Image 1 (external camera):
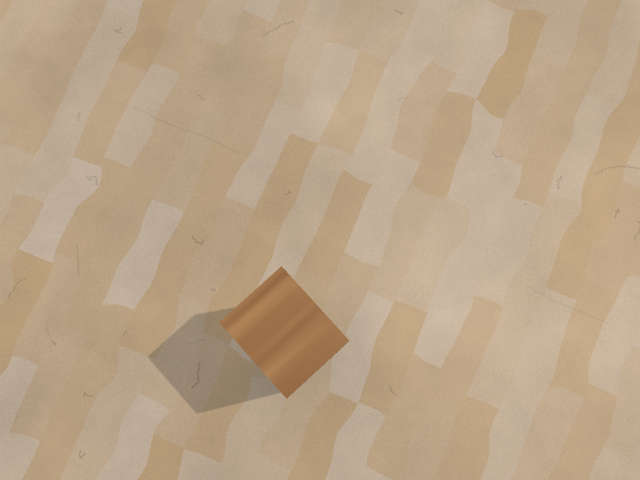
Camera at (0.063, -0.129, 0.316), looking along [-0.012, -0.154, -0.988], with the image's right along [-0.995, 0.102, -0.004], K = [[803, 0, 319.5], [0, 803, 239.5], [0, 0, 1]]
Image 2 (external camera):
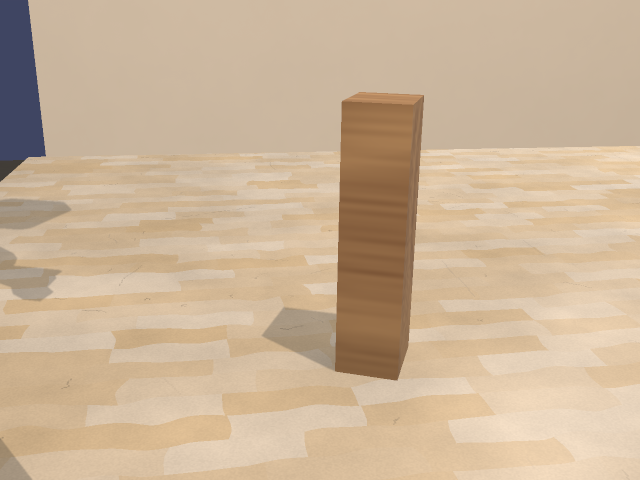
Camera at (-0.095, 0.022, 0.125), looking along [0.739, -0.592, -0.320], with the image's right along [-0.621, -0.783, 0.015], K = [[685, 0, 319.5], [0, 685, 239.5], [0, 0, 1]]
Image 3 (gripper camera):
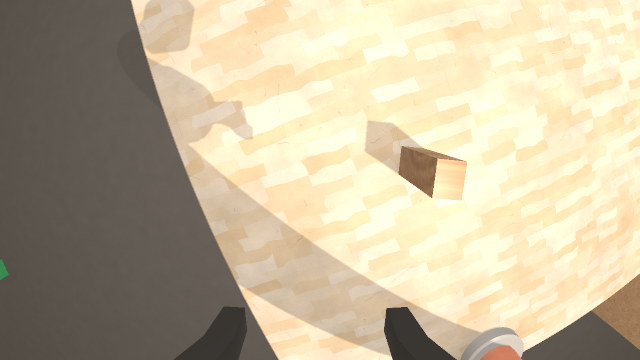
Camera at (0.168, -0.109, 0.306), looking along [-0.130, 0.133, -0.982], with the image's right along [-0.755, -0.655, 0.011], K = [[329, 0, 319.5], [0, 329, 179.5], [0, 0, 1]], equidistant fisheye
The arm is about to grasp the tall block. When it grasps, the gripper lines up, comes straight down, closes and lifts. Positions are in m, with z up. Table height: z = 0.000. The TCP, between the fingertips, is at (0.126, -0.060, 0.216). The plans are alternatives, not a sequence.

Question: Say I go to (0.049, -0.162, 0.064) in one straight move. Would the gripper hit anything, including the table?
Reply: Yes.

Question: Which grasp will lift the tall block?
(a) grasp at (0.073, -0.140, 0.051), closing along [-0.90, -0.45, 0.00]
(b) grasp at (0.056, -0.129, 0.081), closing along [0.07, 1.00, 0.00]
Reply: (a)

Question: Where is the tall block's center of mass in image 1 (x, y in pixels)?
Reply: (291, 337)

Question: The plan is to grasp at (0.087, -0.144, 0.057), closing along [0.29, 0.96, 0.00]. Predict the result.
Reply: It slips out as the fingers close.

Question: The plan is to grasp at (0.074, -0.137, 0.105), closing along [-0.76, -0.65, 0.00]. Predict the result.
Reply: The fingers miss it, and close on air.

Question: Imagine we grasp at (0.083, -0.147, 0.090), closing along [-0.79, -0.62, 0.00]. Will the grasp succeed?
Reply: Yes.
